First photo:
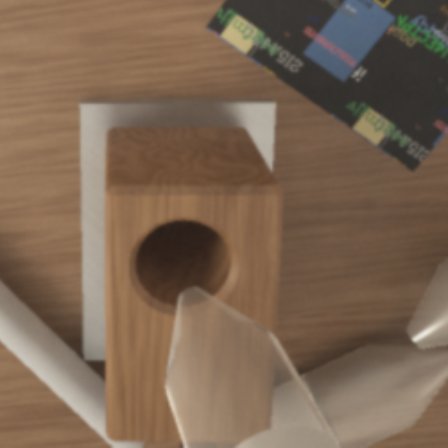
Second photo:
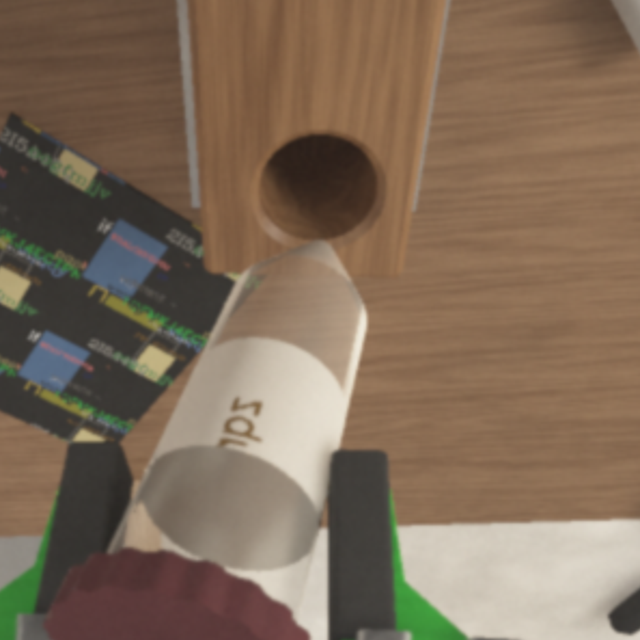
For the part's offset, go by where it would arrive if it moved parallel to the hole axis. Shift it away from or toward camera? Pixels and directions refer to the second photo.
Toward

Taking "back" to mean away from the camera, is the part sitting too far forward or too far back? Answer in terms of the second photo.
too far back

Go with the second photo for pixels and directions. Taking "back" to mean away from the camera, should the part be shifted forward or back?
forward

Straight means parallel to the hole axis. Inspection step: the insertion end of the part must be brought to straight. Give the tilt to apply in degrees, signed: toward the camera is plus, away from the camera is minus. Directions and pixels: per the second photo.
4.9°

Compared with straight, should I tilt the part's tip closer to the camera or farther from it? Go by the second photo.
Closer to the camera.

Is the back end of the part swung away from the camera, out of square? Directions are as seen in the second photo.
No

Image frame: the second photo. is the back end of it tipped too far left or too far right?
left
